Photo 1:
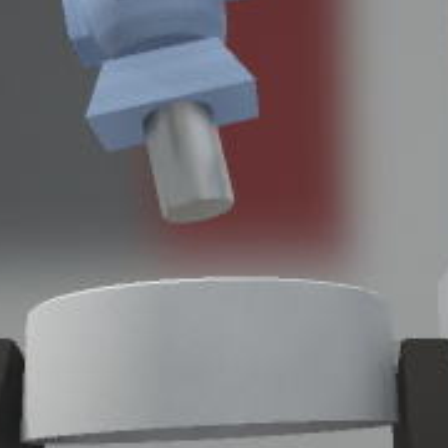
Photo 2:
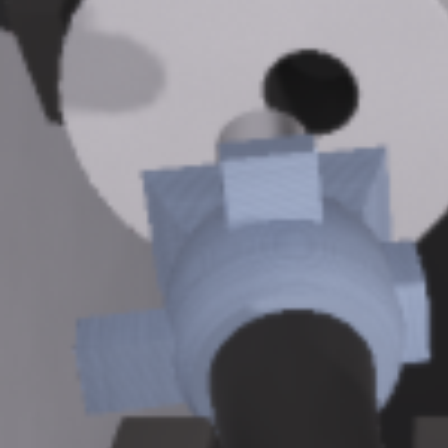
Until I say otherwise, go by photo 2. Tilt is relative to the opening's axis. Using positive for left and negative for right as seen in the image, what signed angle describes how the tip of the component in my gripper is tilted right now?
11°

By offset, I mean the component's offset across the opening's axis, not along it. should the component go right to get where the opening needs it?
yes

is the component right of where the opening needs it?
no

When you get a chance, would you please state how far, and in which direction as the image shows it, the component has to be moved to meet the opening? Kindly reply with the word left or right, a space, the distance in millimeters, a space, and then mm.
right 4 mm

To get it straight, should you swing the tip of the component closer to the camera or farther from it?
closer
